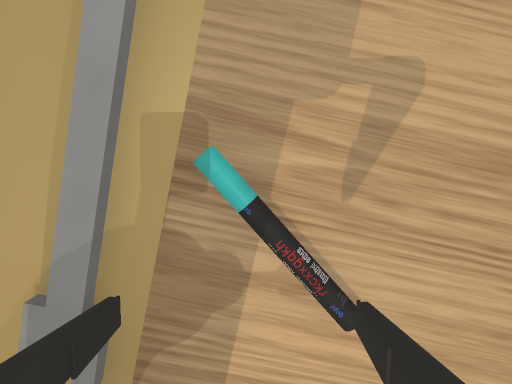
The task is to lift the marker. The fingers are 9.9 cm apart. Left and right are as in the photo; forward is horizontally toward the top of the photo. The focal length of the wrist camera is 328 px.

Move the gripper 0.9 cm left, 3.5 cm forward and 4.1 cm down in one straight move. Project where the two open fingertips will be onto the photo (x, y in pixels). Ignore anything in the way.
[134, 212] and [318, 215]

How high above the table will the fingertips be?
3.4 cm

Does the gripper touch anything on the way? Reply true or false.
false
